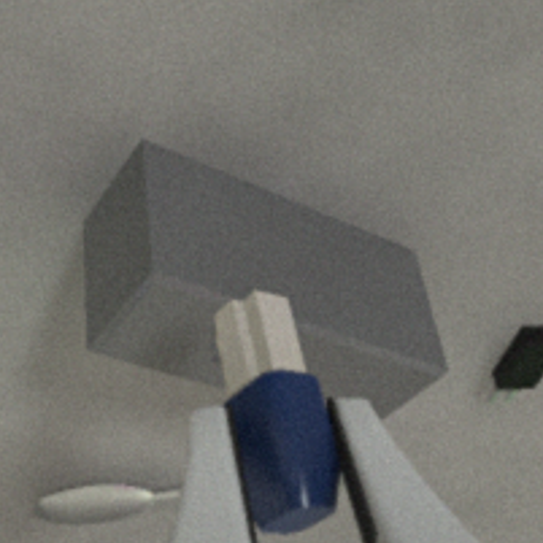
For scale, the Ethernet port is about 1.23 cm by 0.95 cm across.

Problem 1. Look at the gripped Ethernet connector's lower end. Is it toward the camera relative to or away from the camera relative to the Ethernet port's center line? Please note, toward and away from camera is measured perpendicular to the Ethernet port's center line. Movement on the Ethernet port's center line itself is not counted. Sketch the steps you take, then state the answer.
Tip at (249, 312), Ethernet port at (240, 348)
Gap along the axis ≈ 16.0 mm
Pushed straight in, it lands at (238, 239)
Its miss has a component of 107.6 px toward the camera
Scale that way ≈ 3.36 px/mm
Offset = 107.6 / 3.36 = 32.0 mm
=> toward

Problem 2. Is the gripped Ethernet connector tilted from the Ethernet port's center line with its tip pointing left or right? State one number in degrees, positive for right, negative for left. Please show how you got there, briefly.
Tip at (249, 312)
30 mm back along its center line: (288, 481)
If it were straight, that would be at (274, 473)
The difference has a component of 13.9 px right
At about 6.8 px/mm, that's 13.9 / 6.8 = 2.0 mm
Its tail end leans asin(2.0 / 30) = 4° that way, so its tip points left
=> -4

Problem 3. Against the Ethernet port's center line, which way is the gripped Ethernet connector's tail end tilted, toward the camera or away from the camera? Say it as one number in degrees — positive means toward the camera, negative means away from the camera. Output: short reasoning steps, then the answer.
If it were straight, the gripped Ethernet connector would be seen about 52° from end-on
It's seen about 60° from end-on
Its tail end leans 60 - 52 = 8° away from the camera, so its tip points toward the camera
=> -8

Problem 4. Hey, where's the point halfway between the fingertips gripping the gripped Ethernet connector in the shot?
(278, 412)

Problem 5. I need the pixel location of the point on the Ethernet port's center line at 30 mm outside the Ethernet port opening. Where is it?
(258, 479)

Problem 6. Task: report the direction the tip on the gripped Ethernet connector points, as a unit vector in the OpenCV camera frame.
[-0.16, -0.89, 0.43]

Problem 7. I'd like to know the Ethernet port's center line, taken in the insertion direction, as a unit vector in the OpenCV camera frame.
[-0.07, -0.84, 0.53]

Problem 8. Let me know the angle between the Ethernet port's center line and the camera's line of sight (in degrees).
54°

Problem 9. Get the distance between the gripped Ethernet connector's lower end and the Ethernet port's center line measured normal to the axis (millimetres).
32.1 mm
